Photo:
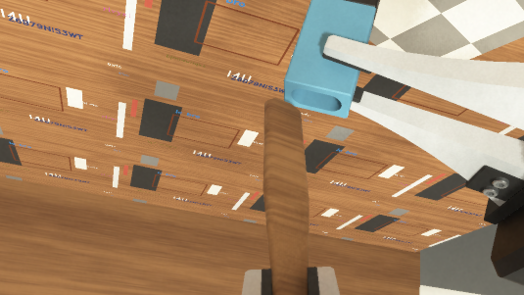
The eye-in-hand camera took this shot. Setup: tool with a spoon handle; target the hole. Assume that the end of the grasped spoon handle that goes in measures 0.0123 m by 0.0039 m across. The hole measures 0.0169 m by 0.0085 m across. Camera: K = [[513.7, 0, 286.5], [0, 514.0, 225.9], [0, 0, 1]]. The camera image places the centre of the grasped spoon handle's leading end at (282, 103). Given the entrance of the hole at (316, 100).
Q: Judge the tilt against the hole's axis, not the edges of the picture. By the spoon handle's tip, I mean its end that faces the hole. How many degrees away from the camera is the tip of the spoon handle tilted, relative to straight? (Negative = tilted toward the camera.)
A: 31°
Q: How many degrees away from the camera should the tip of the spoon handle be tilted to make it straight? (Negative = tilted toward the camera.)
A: -31°
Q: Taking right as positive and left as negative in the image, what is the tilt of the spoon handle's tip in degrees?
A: -11°
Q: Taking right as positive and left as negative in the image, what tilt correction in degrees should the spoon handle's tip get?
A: 11°
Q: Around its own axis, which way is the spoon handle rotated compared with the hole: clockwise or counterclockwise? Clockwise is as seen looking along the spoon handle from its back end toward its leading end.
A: clockwise
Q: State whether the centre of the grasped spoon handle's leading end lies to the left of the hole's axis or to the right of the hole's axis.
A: left
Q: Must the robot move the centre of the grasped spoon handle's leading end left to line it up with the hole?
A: no
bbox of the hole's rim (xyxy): [291, 88, 341, 111]
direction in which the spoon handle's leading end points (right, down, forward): [-0.03, -0.65, 0.76]
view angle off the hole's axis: 56°
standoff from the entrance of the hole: 4.4 mm
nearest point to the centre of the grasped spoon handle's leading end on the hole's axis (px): (312, 111)
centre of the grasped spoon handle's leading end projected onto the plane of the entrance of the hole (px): (286, 92)
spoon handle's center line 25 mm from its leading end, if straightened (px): (260, 171)
